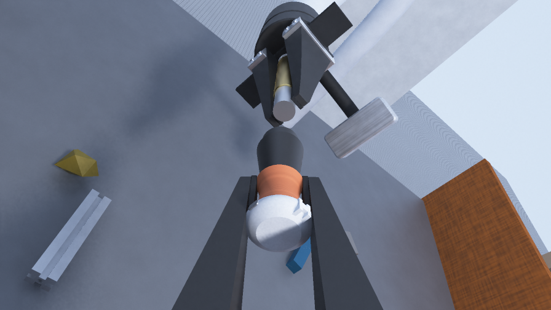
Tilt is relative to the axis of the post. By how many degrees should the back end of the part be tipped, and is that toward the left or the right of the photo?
1.7°, toward the left.
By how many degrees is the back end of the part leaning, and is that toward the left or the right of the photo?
1.7°, toward the right.
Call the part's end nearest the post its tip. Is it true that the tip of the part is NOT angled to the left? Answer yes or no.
no
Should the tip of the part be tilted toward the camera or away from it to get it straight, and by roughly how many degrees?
Away from the camera, 3.3°
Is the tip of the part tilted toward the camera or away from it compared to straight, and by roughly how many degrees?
Toward the camera, 3.3°
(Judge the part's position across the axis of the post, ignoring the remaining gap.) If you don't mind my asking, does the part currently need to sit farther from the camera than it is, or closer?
closer
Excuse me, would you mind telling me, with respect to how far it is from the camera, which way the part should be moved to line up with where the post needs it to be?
Nearer the camera
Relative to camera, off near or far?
Far
